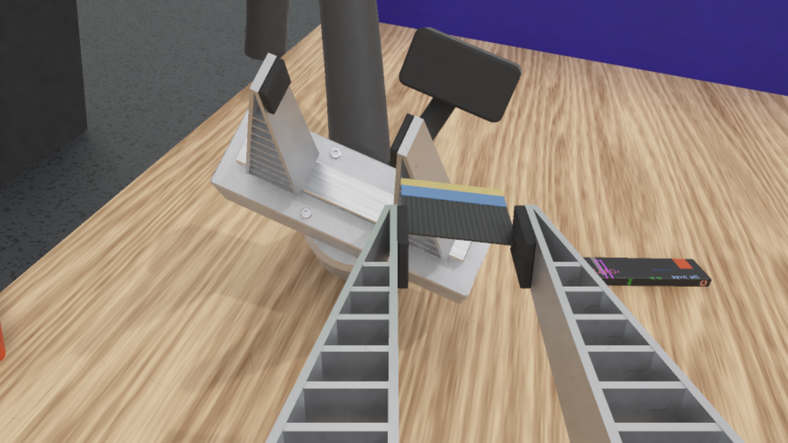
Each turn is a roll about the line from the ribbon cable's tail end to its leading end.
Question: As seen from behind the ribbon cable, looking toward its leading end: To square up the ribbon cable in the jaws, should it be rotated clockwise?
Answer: no
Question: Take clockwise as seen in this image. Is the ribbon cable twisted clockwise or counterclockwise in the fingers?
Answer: clockwise
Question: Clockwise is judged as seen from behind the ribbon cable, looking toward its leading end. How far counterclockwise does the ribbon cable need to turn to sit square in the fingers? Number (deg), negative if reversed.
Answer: 7
